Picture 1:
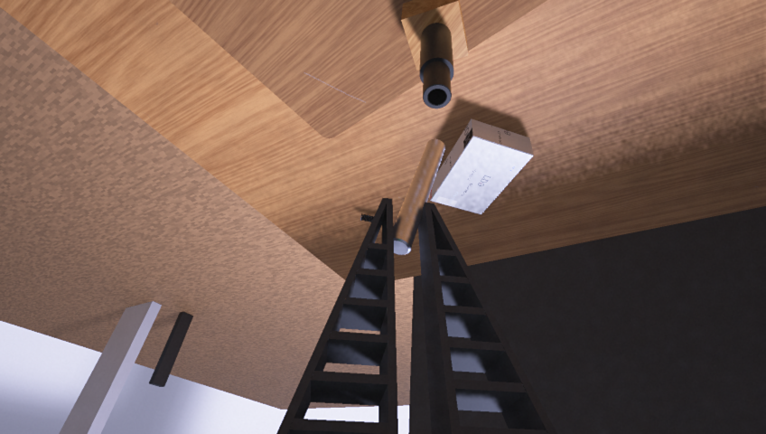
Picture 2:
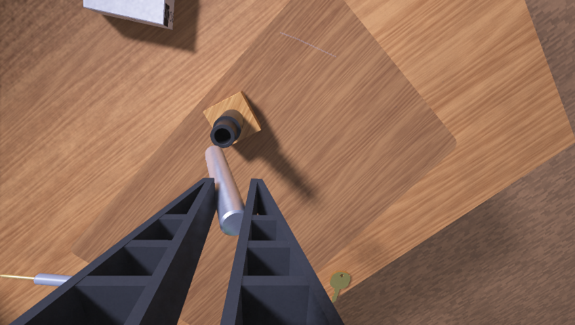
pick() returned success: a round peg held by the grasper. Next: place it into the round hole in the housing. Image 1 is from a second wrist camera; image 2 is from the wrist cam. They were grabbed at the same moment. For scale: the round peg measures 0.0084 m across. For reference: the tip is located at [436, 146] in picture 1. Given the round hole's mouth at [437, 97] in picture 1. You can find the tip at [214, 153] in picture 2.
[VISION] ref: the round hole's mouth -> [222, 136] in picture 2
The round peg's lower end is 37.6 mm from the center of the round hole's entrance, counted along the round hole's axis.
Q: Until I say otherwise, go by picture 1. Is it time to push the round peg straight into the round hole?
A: Not yet. Tilt the round peg's rear end 12° right and 7° to the far side, pivoting on its tip. Shift the round peg 0.8 mm right and 0.6 mm to the far side. Then slide it straight in.
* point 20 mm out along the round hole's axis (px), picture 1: [437, 122]
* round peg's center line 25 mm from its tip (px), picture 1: [422, 181]
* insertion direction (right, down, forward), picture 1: [0.08, -0.79, 0.61]
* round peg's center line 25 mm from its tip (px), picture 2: [220, 174]
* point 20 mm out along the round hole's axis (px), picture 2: [217, 144]
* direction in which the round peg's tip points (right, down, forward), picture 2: [-0.33, -0.35, 0.88]
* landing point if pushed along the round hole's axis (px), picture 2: [224, 137]
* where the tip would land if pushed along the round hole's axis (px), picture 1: [435, 96]
